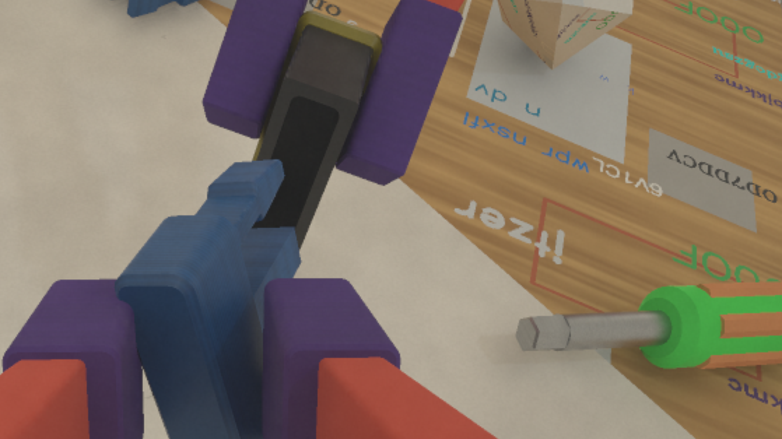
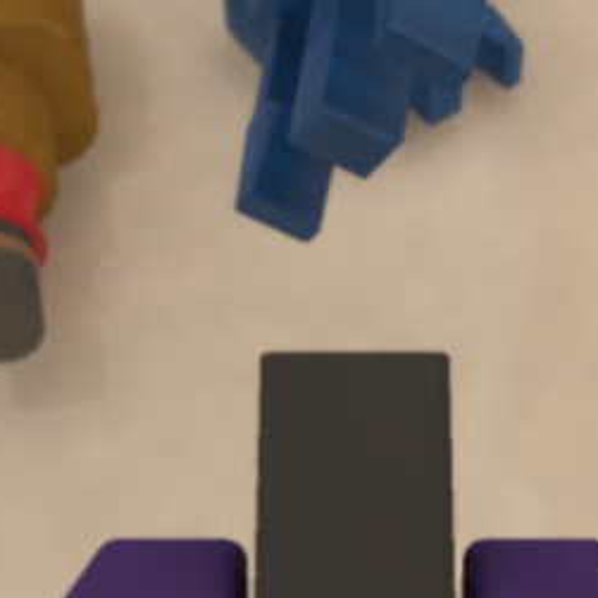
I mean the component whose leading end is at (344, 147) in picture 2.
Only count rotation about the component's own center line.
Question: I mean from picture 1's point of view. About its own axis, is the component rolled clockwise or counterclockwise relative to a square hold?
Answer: counterclockwise
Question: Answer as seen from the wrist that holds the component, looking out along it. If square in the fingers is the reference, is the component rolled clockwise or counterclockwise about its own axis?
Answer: counterclockwise
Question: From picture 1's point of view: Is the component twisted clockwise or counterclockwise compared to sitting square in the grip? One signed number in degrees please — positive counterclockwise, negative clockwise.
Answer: 15
